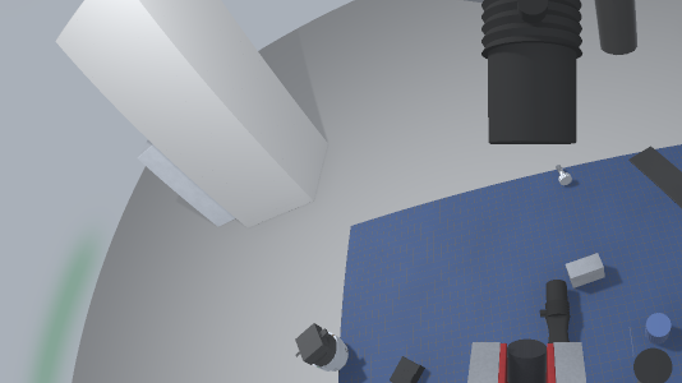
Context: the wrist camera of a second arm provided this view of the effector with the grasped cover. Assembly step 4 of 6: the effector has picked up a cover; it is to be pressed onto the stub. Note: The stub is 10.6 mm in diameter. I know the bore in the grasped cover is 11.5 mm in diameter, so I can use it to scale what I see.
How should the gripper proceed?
Move the cover 1.3 mm to the left and 1.9 mm away from the viewer. Then slide it straight on.
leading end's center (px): [532, 143]
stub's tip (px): [527, 348]
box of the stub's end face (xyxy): [507, 339, 546, 358]
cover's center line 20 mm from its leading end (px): [532, 57]
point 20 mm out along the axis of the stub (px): [527, 277]
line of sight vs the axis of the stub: 61°
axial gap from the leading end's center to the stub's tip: 52.5 mm
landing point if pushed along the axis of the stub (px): [531, 351]
